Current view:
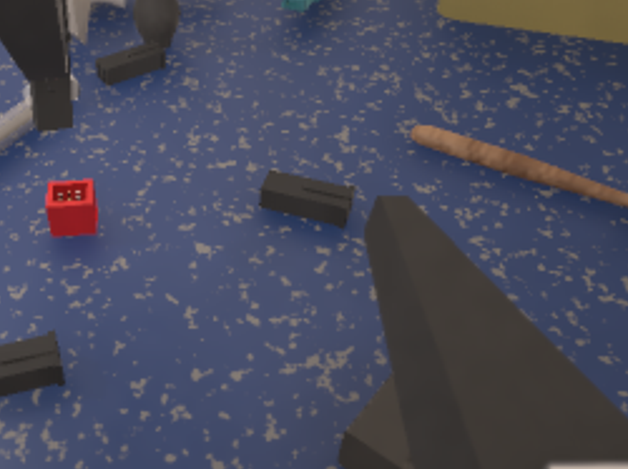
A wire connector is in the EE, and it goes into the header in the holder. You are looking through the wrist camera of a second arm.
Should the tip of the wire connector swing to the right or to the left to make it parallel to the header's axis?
right

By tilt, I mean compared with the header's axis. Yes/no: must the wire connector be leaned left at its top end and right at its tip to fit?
yes

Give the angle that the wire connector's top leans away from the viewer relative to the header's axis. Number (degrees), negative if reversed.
8

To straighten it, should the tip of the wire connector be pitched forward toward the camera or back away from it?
The tip should be pitched back away from the camera.

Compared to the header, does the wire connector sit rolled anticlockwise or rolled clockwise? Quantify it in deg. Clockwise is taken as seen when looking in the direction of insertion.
Can't tell exactly from this view: probably between 6° anticlockwise and 35° anticlockwise. I'd look again from closer, or from another side.

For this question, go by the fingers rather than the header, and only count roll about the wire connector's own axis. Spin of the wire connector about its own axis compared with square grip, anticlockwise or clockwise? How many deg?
Unclear from this view: somewhere between 0° and 29° anticlockwise. I'd look again from closer, or from another side.

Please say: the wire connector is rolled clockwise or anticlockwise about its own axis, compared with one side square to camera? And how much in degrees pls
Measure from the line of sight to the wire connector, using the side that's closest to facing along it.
Hard to tell from this view: somewhere between 5° clockwise and 24° anticlockwise. I'd look again from closer, or from another side.
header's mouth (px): (69, 192)
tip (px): (52, 124)
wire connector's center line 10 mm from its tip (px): (50, 94)
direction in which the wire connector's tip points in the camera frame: [0.00, 0.85, 0.52]
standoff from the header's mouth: 27.7 mm
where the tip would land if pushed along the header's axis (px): (65, 192)
